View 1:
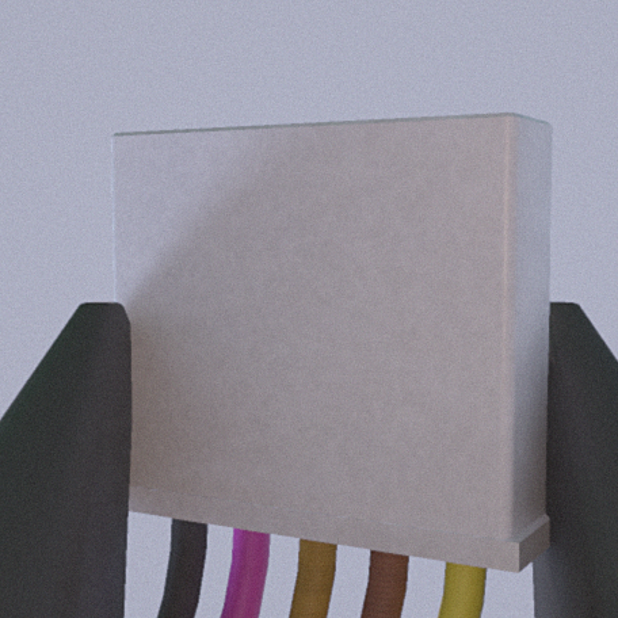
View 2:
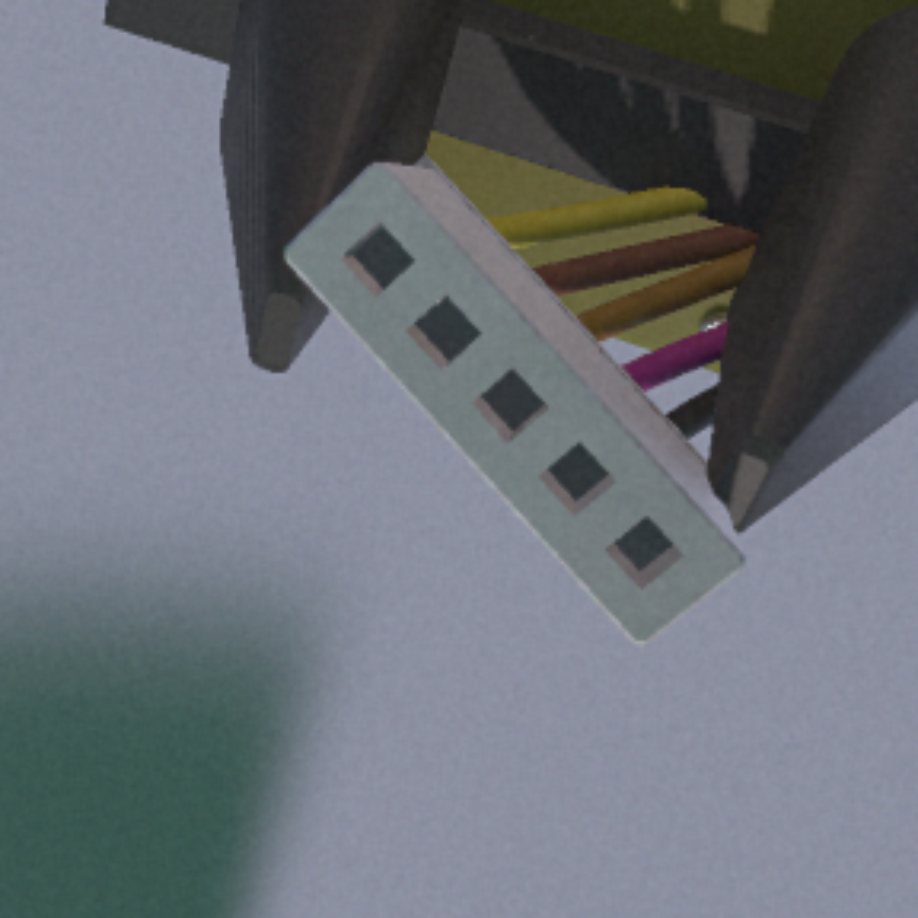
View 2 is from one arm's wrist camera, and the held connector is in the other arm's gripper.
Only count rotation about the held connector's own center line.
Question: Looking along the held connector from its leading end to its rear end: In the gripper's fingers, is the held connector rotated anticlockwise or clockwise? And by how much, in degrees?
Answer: 29° clockwise
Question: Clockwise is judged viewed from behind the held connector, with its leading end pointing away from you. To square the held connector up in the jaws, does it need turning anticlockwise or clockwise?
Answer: clockwise
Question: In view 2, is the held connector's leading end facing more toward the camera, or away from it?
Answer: toward
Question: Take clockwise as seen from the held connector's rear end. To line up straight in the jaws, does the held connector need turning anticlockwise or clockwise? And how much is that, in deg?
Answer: 29° clockwise
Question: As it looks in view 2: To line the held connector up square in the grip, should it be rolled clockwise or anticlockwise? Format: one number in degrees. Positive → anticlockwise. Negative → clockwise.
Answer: 29
